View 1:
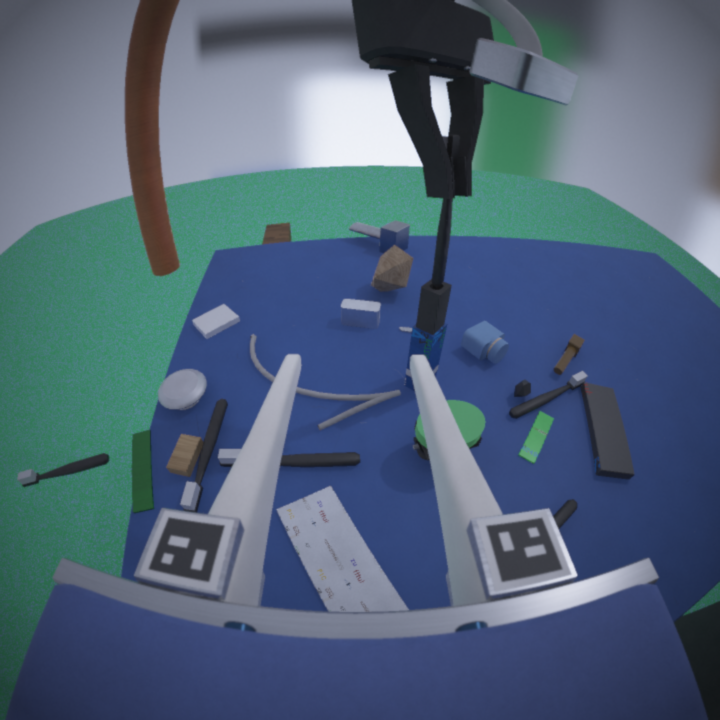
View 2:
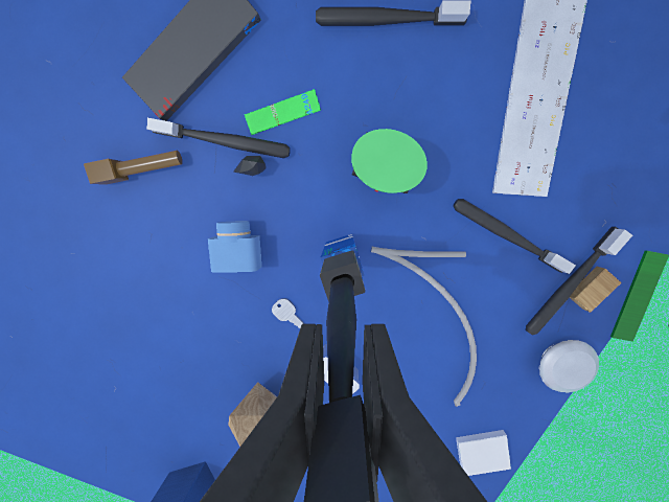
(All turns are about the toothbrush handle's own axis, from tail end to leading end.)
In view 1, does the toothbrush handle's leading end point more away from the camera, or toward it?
away
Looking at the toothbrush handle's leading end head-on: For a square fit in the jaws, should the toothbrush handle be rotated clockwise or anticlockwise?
anticlockwise
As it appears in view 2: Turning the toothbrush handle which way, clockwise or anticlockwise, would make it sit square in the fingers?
clockwise
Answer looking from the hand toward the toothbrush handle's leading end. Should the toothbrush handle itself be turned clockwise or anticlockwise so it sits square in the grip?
clockwise
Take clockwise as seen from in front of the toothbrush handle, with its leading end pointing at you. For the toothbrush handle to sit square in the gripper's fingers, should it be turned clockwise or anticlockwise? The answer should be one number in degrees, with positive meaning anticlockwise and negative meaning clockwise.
17
